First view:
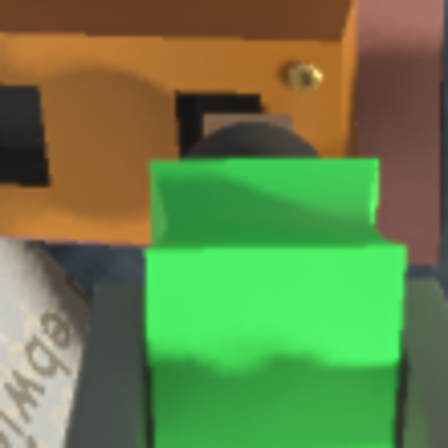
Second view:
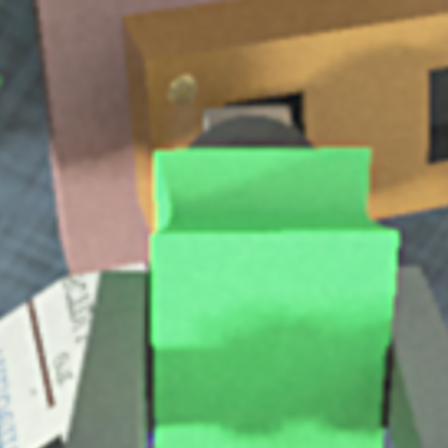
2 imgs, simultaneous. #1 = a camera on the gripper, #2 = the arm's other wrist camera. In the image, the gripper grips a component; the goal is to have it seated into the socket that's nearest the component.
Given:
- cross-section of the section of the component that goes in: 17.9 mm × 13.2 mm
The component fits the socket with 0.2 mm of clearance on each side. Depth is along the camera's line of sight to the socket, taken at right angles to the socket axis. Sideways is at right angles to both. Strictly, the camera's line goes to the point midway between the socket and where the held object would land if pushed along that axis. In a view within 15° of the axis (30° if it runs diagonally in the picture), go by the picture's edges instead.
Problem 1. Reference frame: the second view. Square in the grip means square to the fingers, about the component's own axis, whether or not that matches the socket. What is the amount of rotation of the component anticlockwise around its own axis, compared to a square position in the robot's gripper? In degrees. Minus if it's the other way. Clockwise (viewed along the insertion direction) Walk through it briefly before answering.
Across its leading end, its midline runs from (206, 155) to (283, 154)
Square in the fingers, that would run from (206, 155) to (283, 154)
So it's rolled about 0°
=> 0

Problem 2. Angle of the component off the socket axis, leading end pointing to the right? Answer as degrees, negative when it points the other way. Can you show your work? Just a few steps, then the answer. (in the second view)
Leading end at (245, 155)
50 mm back along its center line: (266, 346)
If it were straight, that would be at (356, 337)
The difference has a component of 80.6 px to the left
At about 8.06 px/mm, that's 80.6 / 8.06 = 10.0 mm
Its back end leans asin(10.0 / 50) = 12° that way, so its leading end points to the right
=> +12

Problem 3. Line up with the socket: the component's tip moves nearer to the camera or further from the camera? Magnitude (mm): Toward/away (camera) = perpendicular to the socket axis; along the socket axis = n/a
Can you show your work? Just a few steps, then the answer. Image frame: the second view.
The second view: leading end at (245, 155), socket at (266, 146)
The first view: leading end at (246, 163), socket at (220, 145)
Let g be the gap along the axis, d the offset away from the second view's camera, and s the offset to the right in the second view
s ≈ -3.8 mm
In the second view it looks -0.8 mm out along the axis: 0.53 g + 0.85 d + 0.01 s = -0.8
In the first view it looks 1.0 mm out along the axis: 0.5 g - 0.56 d + 0.66 s = 1.0
Solving: g = 3.5 mm, d = -3.1 mm
=> 3.1 mm further

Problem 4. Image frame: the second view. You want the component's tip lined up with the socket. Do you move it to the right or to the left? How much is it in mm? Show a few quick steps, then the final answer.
Leading end at (245, 155), socket at (266, 146)
Gap along the axis ≈ 3.5 mm
Pushed straight in, it lands at (239, 145)
Its miss has a component of 22.7 px to the left
Scale that way ≈ 6.05 px/mm
Offset = 22.7 / 6.05 = 3.8 mm
=> 3.8 mm right
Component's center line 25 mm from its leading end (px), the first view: (255, 252)
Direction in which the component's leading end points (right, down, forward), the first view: [-0.02, -0.39, 0.92]
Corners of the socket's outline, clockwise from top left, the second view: (224, 103), (304, 90), (307, 187), (230, 201)
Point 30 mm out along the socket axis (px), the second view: (328, 240)
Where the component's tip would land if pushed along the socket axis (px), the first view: (250, 153)
